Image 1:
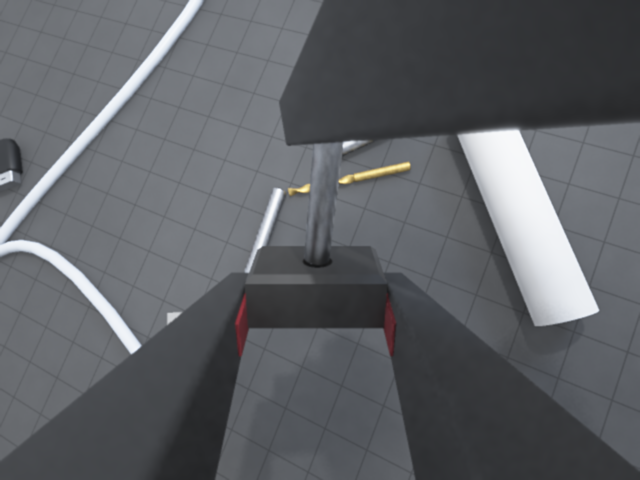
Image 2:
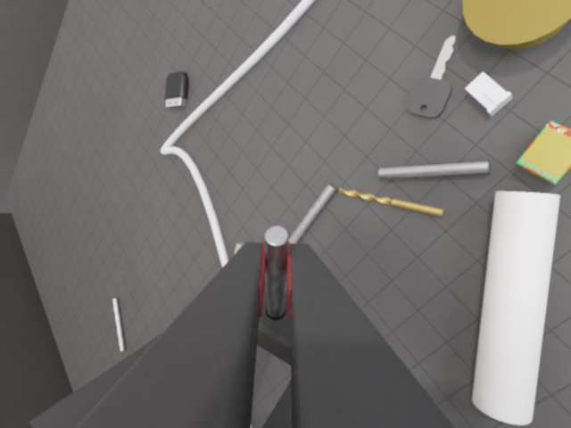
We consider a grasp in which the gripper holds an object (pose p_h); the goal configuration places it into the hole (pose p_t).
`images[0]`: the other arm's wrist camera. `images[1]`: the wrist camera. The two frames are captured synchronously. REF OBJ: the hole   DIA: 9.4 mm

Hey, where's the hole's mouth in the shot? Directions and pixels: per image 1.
[317, 261]
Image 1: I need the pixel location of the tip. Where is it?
[316, 258]
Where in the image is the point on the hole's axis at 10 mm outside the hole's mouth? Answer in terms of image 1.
[317, 231]
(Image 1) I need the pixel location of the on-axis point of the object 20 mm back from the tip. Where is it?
[322, 200]
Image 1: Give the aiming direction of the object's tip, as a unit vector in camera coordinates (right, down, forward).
[-0.09, 0.86, 0.50]
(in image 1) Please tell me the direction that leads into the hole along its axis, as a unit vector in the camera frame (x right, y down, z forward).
[0.00, 0.93, 0.37]
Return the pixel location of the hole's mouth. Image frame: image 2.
[275, 311]
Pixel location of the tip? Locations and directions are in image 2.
[275, 309]
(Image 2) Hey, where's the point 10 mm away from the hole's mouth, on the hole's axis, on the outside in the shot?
[276, 298]
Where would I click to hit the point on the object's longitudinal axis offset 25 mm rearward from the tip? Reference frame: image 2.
[276, 285]
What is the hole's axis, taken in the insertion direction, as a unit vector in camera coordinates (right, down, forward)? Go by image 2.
[-0.03, 0.75, 0.66]
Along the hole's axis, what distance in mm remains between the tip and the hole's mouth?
0.8 mm
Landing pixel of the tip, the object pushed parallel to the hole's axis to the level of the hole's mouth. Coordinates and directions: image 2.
[275, 310]
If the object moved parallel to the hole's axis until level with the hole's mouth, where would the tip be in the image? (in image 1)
[316, 260]
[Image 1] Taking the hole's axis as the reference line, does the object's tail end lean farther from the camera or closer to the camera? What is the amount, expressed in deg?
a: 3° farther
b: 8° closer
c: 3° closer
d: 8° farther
b
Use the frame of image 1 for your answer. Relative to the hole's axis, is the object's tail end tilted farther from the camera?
No
